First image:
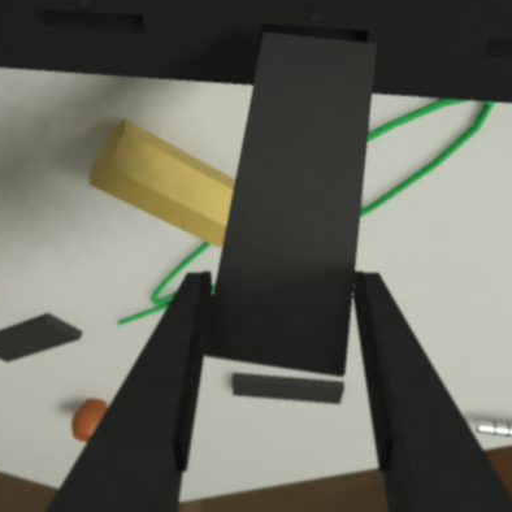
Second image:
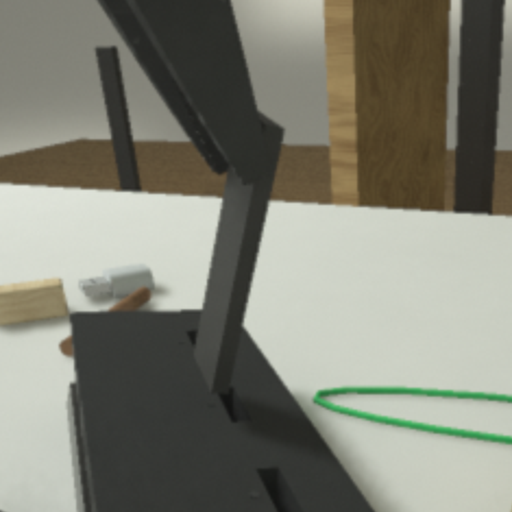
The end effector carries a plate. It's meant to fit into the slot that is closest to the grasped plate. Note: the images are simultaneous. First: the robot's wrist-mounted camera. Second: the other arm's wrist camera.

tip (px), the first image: (319, 43)
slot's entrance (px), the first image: (313, 36)
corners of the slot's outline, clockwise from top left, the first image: (259, 23), (369, 30), (366, 48), (259, 41)
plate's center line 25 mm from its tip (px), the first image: (302, 165)
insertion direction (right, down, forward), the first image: [0.07, -0.82, 0.57]
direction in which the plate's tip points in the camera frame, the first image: [0.14, -0.90, 0.42]
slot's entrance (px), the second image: (232, 403)
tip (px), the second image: (210, 374)
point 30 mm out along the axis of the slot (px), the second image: (235, 280)
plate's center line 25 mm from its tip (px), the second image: (230, 272)
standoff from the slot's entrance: 7.4 mm
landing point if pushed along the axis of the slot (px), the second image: (209, 402)
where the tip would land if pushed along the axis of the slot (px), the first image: (320, 16)
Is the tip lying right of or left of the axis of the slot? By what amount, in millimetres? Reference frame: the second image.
left, 5.5 mm
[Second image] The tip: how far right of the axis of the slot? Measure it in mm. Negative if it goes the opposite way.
-5.5
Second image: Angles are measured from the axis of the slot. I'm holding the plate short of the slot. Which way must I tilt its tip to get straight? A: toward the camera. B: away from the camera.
A
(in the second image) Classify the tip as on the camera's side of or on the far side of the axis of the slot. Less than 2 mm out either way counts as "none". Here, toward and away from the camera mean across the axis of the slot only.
none
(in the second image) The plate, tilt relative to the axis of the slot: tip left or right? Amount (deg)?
left, 10 deg
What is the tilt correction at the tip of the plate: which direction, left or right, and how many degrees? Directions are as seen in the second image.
Right, 10°
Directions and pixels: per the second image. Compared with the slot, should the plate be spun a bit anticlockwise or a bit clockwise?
clockwise
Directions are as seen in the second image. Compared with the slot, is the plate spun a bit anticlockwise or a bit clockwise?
anticlockwise
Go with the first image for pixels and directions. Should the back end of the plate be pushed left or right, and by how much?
Right, 4°
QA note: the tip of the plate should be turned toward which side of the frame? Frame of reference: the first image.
Left
